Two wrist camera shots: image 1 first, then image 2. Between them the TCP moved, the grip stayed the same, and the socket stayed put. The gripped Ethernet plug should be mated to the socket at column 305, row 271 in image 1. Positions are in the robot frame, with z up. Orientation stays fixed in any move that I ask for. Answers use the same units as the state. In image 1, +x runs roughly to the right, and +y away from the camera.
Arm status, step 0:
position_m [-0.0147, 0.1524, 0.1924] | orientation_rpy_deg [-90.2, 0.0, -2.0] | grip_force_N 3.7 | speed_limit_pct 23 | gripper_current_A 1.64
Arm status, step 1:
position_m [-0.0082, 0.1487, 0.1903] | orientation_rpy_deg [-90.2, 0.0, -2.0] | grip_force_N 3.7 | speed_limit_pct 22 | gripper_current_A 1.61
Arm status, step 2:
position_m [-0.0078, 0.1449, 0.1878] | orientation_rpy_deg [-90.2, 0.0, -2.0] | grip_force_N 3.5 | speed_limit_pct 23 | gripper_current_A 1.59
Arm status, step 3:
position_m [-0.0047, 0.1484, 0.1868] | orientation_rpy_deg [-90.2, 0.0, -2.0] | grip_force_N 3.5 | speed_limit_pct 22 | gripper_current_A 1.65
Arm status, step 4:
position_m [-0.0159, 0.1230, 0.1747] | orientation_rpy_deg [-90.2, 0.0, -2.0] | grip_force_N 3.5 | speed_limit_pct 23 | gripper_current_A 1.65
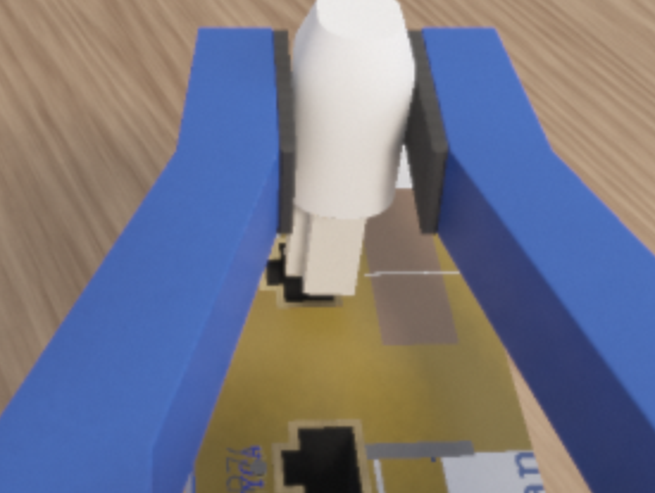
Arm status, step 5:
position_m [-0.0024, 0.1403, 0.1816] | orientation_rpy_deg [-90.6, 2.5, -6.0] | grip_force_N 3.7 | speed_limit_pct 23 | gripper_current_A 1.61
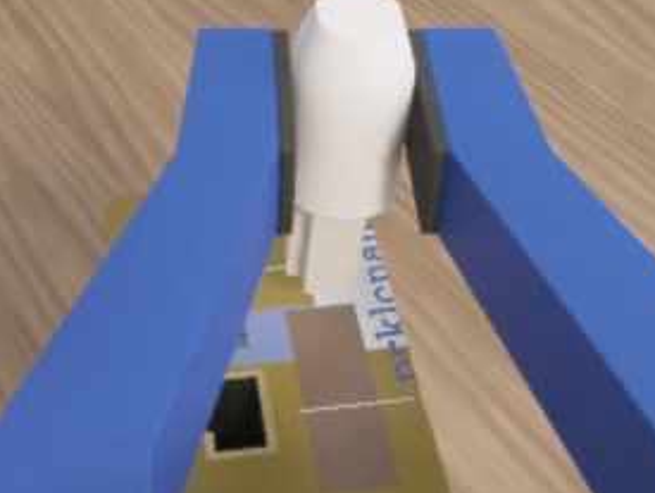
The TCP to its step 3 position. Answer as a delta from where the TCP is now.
[-0.0023, 0.0081, 0.0052]
